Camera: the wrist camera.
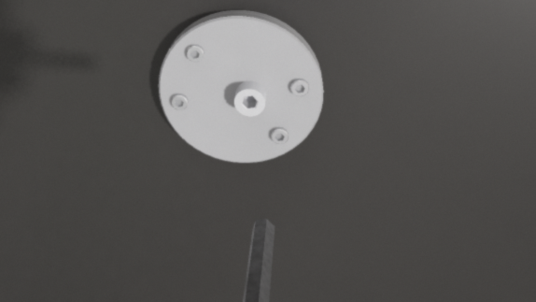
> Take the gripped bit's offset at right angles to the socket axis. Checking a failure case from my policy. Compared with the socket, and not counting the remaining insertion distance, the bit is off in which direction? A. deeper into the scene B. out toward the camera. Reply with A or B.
B
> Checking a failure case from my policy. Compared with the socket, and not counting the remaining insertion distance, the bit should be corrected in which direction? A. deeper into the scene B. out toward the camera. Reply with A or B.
A
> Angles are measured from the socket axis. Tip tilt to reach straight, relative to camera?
5.9° toward the camera.
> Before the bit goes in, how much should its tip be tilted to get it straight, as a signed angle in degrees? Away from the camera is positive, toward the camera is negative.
-5.9°
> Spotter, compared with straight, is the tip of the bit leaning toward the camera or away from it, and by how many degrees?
Away from the camera, 5.9°
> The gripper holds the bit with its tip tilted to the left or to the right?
The tip is tilted to the right.
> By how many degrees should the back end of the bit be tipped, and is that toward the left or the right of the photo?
1.9°, toward the right.
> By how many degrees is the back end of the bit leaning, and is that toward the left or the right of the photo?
1.9°, toward the left.
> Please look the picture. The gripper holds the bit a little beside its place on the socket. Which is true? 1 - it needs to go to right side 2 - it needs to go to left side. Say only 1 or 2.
2
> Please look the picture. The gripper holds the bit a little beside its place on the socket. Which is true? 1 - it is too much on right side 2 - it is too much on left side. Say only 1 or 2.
1
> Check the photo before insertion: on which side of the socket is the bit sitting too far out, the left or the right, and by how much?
The right, 6.3 mm
